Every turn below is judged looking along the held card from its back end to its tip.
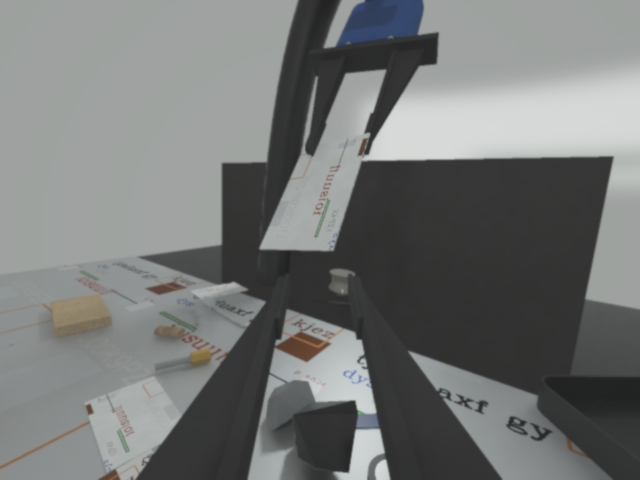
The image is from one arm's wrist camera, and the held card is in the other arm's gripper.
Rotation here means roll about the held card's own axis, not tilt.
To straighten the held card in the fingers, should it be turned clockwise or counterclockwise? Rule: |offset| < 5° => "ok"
counterclockwise
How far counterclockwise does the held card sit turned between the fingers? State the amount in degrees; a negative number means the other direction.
-15
